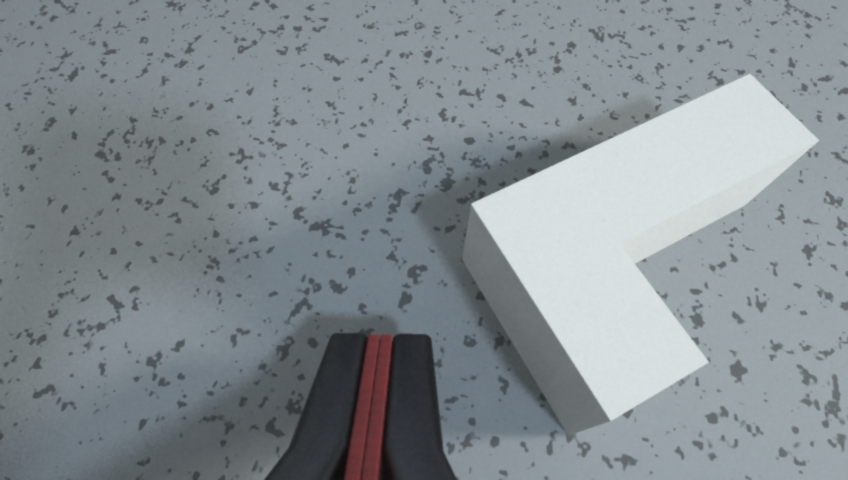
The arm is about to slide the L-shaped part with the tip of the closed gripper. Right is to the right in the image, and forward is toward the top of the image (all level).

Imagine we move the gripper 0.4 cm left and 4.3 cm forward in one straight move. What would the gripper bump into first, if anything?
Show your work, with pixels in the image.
Path of the gripper's tip: [381, 360] to [371, 196]
Height above the table: 1.5 cm to 1.5 cm
Nothing is in the way.
Answer: Nothing

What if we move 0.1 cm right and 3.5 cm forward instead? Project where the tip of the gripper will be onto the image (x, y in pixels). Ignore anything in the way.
[391, 223]
